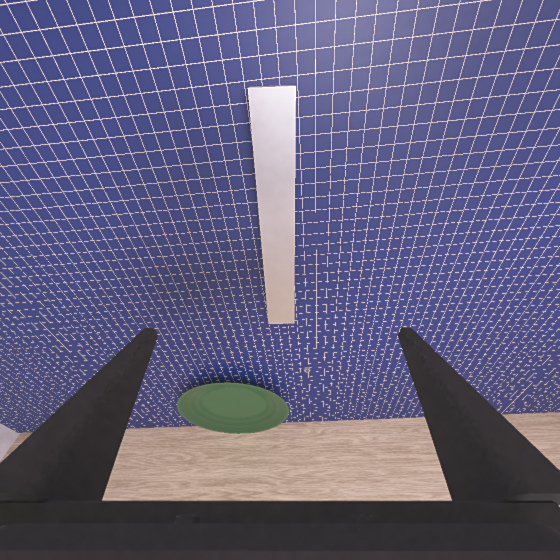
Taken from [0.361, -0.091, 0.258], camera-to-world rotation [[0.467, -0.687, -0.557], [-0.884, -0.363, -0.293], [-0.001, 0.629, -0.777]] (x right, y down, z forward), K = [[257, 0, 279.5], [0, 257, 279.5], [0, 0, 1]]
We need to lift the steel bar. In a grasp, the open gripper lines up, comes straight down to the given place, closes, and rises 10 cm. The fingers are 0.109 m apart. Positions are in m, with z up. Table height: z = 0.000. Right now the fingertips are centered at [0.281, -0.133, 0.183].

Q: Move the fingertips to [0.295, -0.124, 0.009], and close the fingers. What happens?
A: It swings in the fingers, since they grip too far from its center of mass.

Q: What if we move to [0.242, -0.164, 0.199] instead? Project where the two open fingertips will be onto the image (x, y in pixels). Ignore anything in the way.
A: [191, 417] and [400, 416]

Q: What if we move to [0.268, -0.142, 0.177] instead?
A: [176, 341] and [391, 341]

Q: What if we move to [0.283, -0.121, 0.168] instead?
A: [145, 296] and [374, 296]

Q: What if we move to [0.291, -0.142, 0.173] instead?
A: [190, 308] and [422, 308]

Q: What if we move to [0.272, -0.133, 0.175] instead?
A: [159, 328] and [381, 328]

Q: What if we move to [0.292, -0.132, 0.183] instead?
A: [160, 315] and [418, 315]

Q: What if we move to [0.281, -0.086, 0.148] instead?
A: [89, 248] and [305, 248]

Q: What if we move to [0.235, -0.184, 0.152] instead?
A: [236, 356] and [391, 356]
